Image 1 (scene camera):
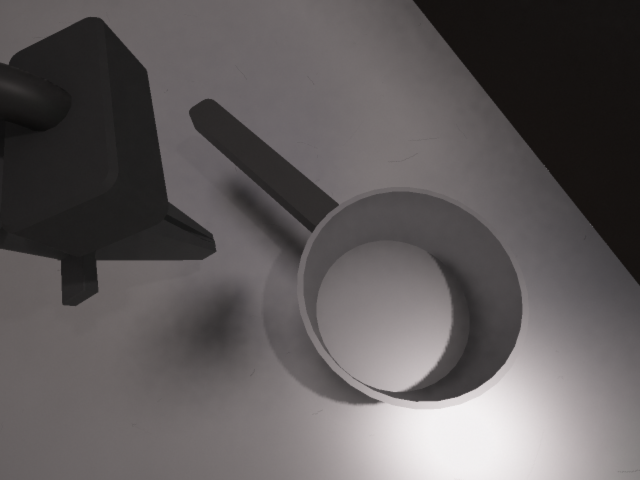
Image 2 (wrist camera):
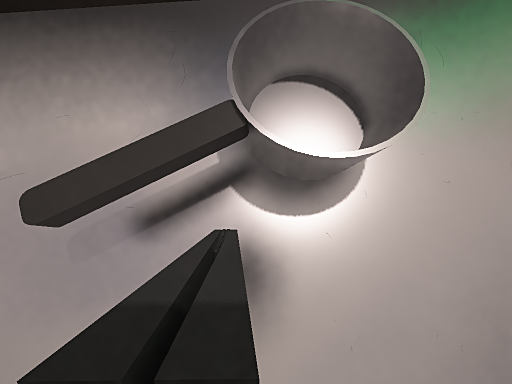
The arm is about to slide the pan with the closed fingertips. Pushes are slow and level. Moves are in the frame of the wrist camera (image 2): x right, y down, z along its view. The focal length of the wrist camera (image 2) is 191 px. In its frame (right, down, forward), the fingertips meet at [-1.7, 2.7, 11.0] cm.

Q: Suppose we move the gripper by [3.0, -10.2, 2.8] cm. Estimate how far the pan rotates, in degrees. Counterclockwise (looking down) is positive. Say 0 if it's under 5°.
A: -21

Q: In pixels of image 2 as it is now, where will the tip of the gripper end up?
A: [274, 88]

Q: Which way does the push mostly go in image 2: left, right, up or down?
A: up

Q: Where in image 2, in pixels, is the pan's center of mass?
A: [301, 110]

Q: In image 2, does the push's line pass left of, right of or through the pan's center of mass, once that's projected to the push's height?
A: Left of it

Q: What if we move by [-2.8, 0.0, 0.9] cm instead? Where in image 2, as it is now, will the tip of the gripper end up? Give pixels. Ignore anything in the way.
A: [184, 234]

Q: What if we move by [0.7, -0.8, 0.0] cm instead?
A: [238, 223]

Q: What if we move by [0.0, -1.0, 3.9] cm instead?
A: [234, 213]

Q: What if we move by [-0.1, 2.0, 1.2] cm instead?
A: [227, 265]

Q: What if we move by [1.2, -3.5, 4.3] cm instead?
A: [249, 181]

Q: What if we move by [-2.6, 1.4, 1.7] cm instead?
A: [192, 253]

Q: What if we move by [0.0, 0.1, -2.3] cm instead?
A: [219, 252]
